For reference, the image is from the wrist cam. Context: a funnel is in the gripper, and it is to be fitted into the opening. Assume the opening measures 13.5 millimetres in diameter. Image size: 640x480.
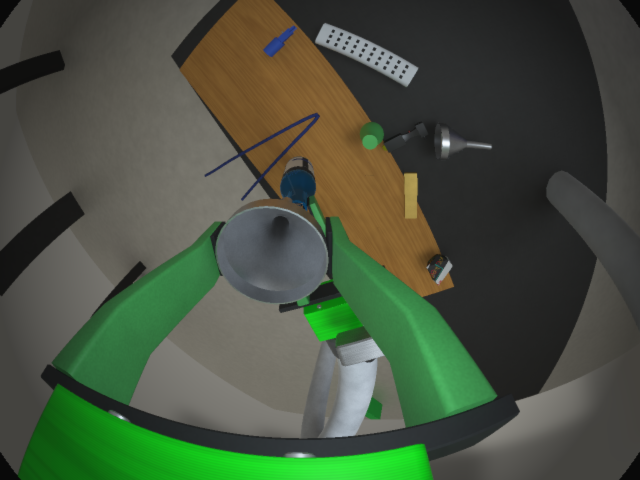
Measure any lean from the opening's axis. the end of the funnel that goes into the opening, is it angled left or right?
right

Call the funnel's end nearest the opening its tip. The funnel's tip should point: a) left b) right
a

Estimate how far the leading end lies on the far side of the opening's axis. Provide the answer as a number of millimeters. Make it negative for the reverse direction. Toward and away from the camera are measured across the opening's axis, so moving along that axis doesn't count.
-8.2

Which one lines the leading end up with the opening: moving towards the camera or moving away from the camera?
Away

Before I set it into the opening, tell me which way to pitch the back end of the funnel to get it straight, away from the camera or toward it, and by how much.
Away from the camera by 3°

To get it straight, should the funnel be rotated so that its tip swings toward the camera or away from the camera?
Toward the camera

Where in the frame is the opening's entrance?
[296, 210]

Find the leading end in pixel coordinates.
[286, 203]

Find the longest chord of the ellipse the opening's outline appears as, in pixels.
17

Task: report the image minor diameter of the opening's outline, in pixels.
15

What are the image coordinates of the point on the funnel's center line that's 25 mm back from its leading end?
[283, 215]

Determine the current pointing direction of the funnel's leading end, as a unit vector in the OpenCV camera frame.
[-0.03, -0.46, 0.89]

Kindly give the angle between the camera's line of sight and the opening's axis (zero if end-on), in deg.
24

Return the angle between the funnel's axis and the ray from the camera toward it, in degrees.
20

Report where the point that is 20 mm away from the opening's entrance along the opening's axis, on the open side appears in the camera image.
[295, 221]

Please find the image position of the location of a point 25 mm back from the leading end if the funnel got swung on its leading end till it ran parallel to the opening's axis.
[284, 217]

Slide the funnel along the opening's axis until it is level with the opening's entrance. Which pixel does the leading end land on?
[287, 199]
